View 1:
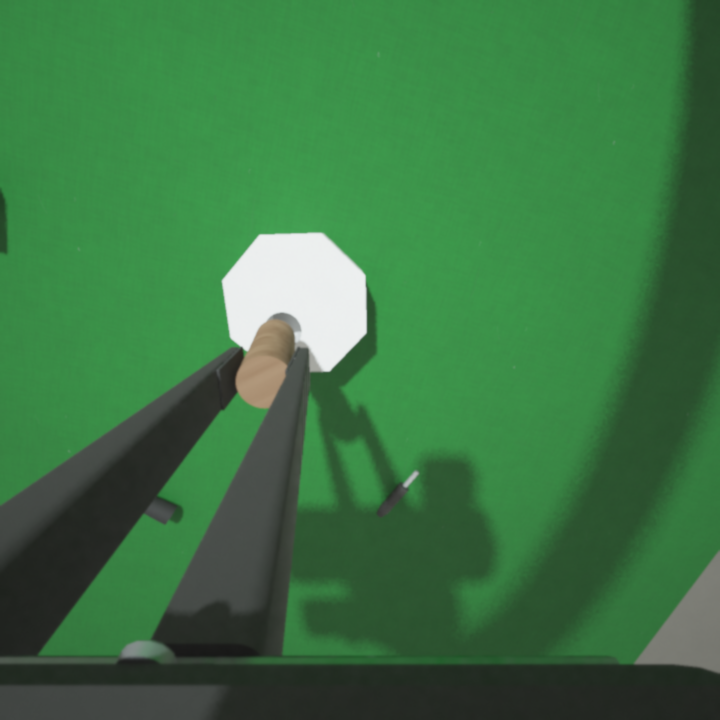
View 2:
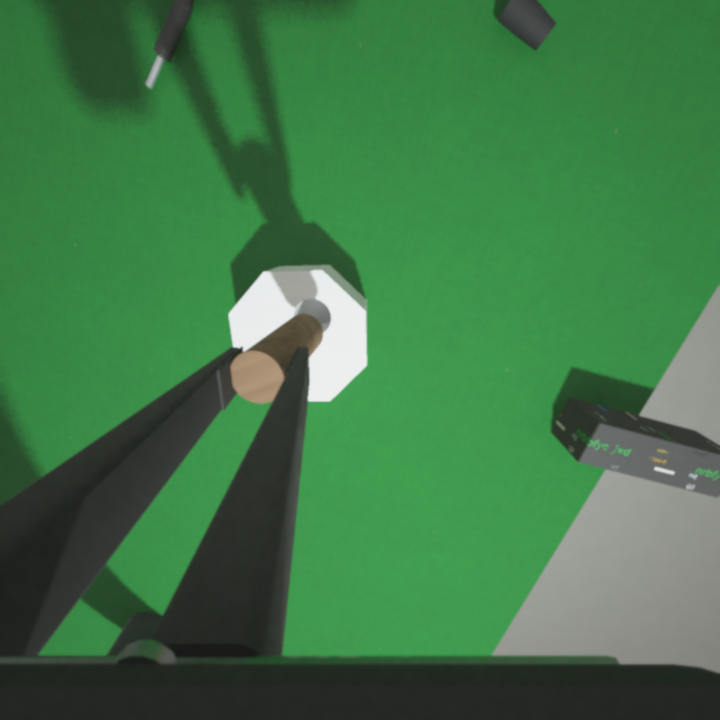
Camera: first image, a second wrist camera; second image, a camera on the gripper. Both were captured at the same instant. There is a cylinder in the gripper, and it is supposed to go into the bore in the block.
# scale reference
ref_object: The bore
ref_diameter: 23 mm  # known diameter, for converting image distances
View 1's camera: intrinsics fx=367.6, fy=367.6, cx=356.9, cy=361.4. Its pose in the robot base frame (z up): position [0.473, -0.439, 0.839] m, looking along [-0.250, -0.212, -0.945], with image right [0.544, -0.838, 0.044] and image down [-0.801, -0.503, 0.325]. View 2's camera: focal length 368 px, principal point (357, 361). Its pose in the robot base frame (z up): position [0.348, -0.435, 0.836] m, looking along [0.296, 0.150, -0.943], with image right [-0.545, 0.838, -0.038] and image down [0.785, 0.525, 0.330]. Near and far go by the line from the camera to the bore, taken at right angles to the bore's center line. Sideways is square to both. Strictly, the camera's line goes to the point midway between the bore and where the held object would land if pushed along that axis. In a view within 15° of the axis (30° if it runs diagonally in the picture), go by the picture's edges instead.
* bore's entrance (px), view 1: (282, 330)
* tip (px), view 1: (275, 338)
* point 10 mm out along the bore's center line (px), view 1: (280, 334)
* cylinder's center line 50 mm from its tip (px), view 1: (268, 369)
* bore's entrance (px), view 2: (312, 317)
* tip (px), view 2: (304, 332)
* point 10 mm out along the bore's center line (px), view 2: (309, 321)
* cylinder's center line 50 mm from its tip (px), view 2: (270, 364)
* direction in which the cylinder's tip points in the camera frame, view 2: [0.14, -0.33, 0.93]
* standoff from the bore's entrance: 2.73 cm
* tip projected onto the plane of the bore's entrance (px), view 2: (312, 321)
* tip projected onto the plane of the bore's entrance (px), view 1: (283, 326)

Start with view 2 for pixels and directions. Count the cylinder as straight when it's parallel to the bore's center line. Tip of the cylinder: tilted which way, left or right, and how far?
6.0° to the right

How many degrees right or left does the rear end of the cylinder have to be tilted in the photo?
6.0° right.

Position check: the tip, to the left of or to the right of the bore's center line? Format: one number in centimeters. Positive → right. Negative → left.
-0.02

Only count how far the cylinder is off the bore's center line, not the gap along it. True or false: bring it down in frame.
False

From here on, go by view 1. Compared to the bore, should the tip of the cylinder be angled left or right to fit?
Right.
